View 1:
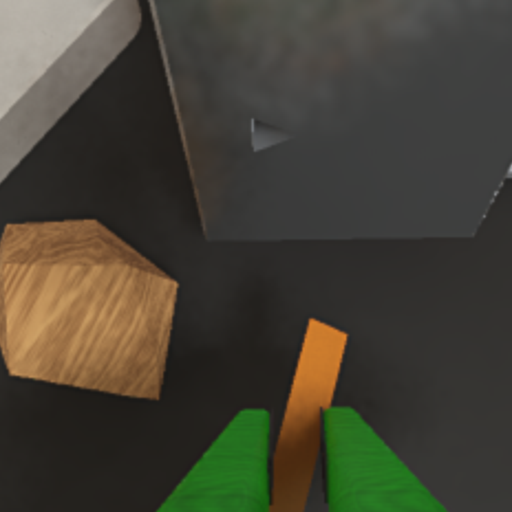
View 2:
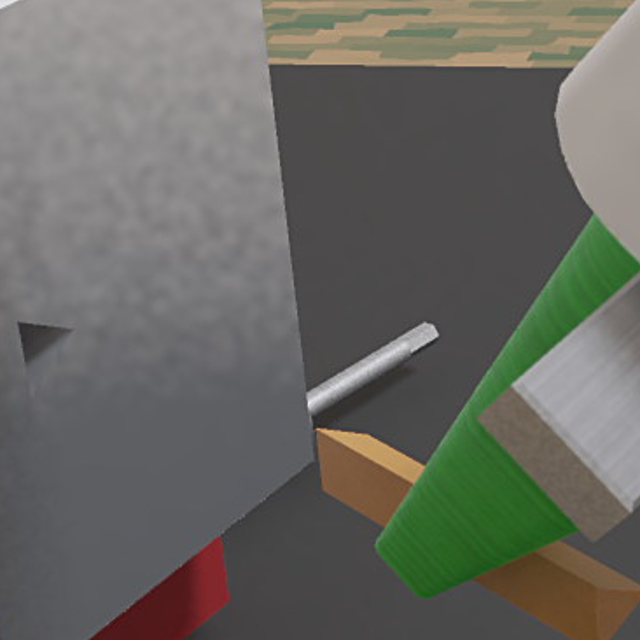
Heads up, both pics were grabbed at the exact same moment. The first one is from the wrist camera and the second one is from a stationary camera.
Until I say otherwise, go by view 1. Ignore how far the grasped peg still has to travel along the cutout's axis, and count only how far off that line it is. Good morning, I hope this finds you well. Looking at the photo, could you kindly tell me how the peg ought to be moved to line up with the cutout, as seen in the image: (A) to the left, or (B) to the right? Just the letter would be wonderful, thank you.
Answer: A
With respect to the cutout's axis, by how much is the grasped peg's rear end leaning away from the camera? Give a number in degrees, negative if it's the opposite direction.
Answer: 1
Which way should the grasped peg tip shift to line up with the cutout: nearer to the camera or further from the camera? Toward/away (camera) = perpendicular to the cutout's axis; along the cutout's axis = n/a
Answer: nearer
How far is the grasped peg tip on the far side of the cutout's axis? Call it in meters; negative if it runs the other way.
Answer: 0.0121
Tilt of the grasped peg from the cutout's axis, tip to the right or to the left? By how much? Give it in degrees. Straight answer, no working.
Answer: 16 deg right
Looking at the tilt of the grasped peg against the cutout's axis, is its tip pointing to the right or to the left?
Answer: right
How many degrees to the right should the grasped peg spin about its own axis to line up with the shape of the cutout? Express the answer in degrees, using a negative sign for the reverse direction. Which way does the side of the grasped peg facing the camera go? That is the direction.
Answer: 1
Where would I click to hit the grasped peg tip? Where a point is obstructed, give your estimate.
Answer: [322, 328]
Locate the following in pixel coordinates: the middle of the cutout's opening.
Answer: [268, 135]
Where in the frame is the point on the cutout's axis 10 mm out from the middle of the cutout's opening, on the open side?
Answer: [268, 174]
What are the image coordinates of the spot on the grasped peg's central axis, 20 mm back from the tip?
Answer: [301, 411]
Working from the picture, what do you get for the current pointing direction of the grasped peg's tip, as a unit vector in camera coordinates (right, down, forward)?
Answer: [0.24, -0.94, 0.24]
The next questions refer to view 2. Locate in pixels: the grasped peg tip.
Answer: [334, 450]
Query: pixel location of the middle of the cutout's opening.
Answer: [41, 349]
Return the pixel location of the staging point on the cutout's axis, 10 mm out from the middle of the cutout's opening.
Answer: [92, 363]
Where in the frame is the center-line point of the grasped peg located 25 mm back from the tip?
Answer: [459, 522]
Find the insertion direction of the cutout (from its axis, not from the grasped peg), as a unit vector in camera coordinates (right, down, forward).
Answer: [-0.77, -0.18, 0.62]
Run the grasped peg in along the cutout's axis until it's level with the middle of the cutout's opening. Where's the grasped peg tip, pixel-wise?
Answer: [104, 387]
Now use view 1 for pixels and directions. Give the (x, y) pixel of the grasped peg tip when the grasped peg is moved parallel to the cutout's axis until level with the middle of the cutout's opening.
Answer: [316, 165]
